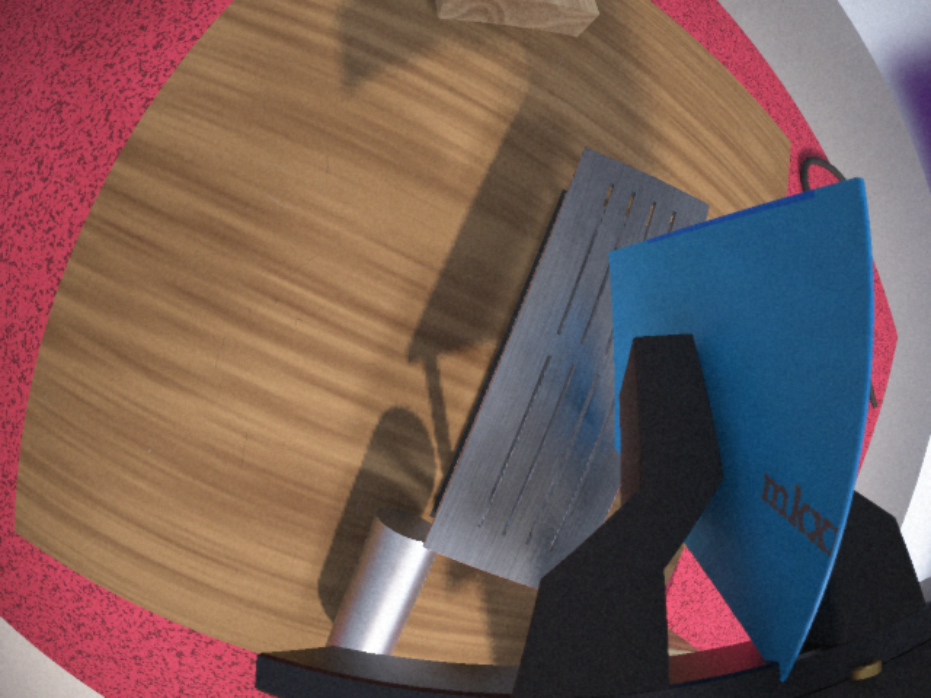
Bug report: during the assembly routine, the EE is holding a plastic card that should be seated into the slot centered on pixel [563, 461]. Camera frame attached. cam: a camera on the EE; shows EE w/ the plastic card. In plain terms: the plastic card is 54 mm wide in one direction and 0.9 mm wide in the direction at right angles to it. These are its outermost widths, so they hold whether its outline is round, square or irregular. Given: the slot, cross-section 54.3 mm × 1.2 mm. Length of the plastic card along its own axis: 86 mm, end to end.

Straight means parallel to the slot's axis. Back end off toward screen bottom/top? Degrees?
Toward screen bottom, 14°

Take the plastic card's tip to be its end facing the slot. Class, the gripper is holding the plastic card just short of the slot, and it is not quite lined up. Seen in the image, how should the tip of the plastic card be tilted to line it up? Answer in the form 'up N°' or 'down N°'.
down 14°

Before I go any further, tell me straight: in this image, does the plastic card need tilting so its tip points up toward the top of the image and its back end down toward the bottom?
No

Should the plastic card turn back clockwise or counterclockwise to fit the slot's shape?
clockwise

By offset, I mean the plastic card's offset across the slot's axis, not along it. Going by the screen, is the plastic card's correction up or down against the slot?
The correction is down on the screen.

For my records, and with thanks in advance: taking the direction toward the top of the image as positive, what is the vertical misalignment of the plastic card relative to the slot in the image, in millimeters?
+30.3 mm

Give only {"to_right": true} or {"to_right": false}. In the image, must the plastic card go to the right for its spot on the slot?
{"to_right": false}

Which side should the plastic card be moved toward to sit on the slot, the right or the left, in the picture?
left

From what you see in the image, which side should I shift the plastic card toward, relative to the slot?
The left
